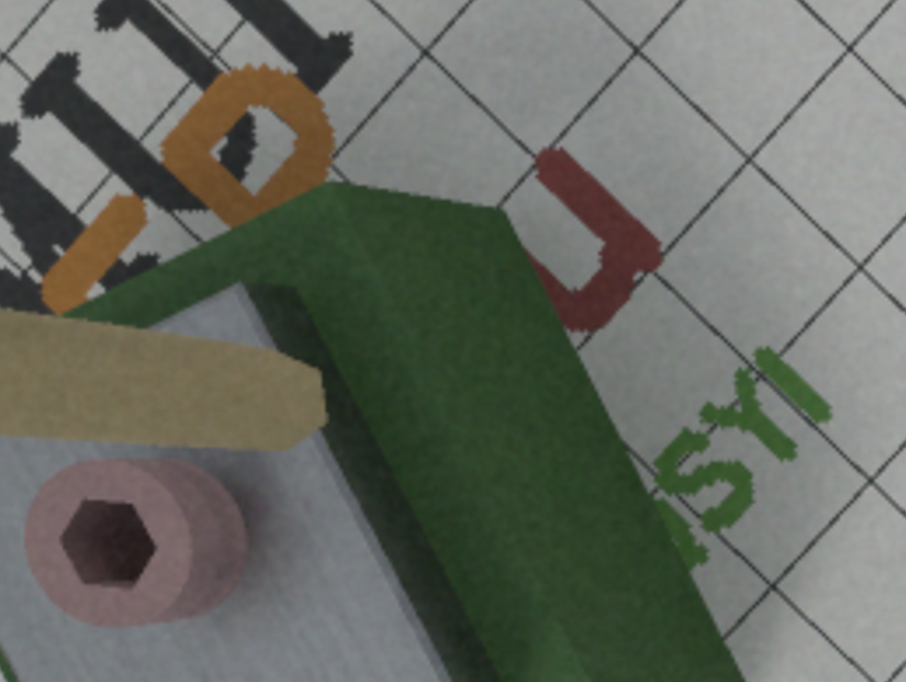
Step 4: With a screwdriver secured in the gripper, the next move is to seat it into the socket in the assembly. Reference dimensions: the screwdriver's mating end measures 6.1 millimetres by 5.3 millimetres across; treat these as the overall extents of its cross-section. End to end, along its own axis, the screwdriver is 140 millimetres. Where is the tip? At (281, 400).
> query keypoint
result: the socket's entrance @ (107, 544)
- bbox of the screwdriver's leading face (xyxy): [233, 351, 328, 449]
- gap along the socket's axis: 26.1 mm
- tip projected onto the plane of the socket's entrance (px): (454, 401)
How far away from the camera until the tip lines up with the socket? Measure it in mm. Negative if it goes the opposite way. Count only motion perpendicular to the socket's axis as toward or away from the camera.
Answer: 25.2
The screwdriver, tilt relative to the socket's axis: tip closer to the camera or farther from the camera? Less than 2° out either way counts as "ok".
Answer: farther
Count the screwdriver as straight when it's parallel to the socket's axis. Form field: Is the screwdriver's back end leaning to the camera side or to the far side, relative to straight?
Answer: The back end leans 4.6° to the camera side.
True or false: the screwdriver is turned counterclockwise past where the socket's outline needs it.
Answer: False
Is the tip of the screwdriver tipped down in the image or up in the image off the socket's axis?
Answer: down
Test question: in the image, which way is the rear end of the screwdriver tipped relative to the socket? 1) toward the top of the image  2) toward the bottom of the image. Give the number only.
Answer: 1
